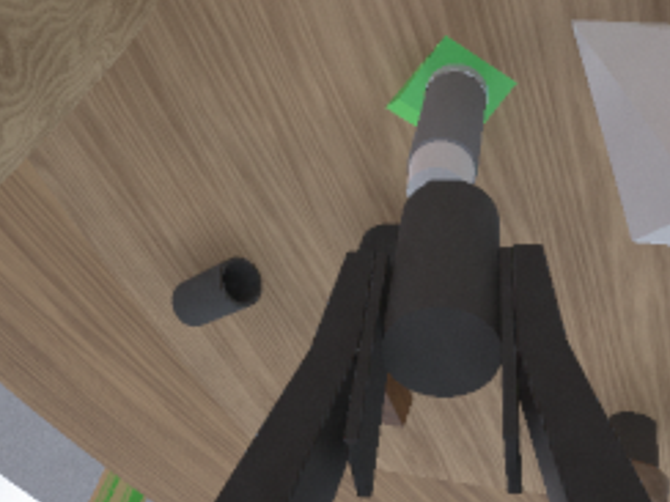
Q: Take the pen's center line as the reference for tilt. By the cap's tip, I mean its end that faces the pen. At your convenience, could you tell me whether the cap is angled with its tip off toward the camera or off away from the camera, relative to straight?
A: Away
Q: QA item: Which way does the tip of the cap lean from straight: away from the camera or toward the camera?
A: The tip leans 2° away from the camera.
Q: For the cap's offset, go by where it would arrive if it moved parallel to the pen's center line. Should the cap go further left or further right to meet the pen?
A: left
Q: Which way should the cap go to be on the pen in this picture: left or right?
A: left
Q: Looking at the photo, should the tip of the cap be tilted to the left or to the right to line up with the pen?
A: To the right.
